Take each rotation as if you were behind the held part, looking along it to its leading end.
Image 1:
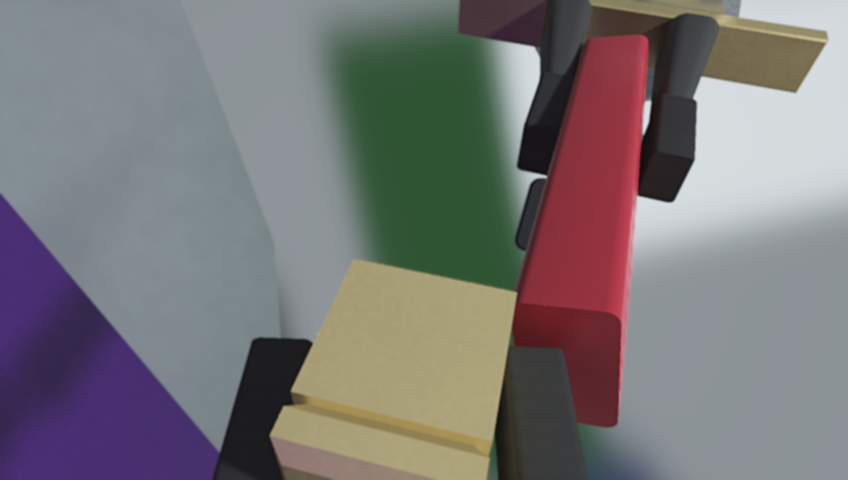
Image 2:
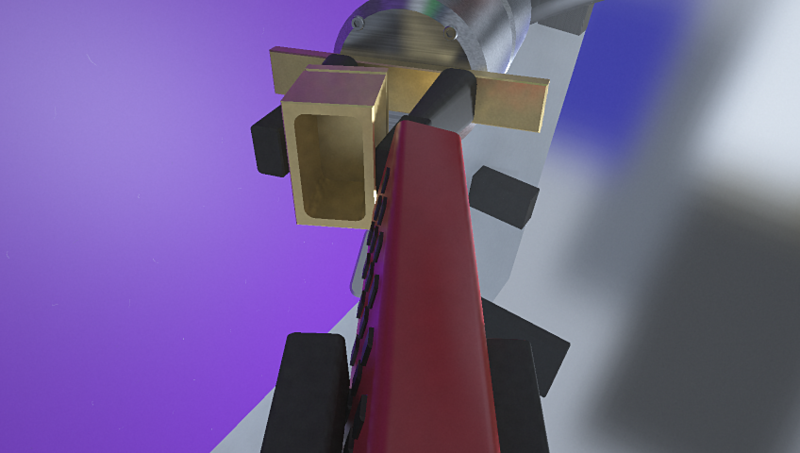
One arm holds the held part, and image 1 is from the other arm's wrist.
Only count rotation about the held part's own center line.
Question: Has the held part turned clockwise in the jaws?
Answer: yes
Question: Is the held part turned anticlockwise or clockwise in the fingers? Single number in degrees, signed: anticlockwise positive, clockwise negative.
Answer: -14
